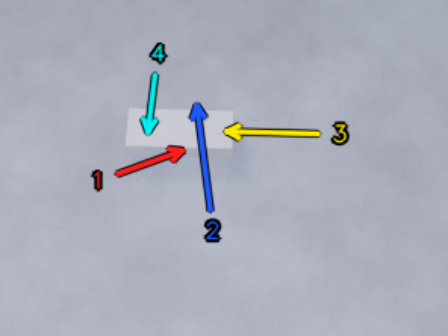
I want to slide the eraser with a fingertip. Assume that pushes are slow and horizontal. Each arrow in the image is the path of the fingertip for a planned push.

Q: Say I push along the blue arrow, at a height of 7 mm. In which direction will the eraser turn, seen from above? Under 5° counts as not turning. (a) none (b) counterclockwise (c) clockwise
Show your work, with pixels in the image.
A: The push goes from (210, 210) to (196, 105).
In the image, it goes mostly up.
The center of mass is at (180, 133).
The push's line passes right of the center of mass.
Pushing up, right of the center of mass, turns it counterclockwise.
Answer: b
